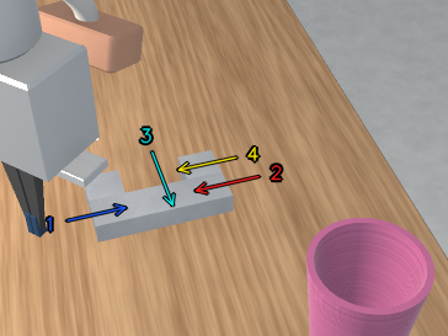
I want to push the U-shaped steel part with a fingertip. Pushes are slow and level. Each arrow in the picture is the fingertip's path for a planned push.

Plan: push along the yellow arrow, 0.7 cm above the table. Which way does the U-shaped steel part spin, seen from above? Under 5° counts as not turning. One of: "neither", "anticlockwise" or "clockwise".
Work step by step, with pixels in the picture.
The push goes from [236, 157] to [178, 169].
In the picture, it goes mostly left.
The center of mass is at [158, 197].
The push's line passes above the center of mass.
Pushing left, above the center of mass, turns it counterclockwise.
Answer: anticlockwise
